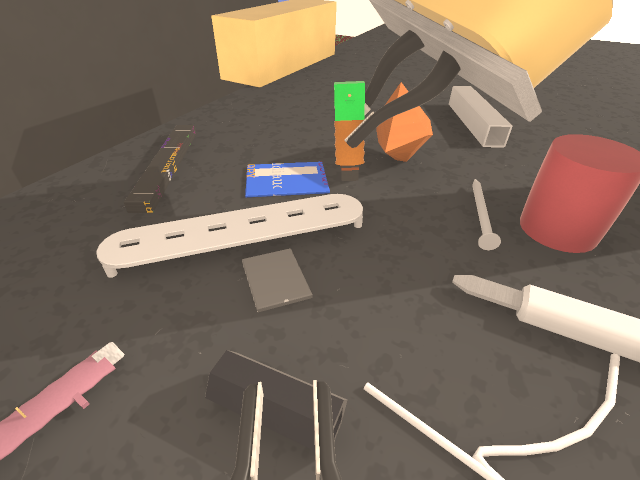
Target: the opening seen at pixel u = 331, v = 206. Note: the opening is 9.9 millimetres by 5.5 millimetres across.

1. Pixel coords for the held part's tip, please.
(349, 179)
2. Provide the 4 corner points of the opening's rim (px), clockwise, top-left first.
(322, 205), (337, 202), (340, 207), (325, 210)
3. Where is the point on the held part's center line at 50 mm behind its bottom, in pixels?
(349, 84)
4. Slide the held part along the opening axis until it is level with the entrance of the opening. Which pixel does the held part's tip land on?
(347, 212)
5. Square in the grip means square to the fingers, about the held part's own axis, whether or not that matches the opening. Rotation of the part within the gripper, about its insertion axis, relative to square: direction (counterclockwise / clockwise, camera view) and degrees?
clockwise, 20°
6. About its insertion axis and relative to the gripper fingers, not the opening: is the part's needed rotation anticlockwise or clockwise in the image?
anticlockwise
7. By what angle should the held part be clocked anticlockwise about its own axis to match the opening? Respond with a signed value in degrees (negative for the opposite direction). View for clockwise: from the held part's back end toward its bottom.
20
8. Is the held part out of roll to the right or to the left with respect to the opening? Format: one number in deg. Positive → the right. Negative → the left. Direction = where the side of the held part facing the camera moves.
-20
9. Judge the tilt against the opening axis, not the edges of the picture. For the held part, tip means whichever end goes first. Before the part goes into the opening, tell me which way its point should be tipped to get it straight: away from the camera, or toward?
Away
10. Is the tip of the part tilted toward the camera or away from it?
toward
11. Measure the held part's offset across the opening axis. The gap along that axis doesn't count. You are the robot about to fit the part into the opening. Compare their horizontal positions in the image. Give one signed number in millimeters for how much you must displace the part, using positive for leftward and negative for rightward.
+9.9 mm
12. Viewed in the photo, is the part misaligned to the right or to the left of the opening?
Right
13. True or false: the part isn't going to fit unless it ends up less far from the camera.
False
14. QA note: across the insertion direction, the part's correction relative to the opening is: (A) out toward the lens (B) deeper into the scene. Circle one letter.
B
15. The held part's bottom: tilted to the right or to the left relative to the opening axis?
right
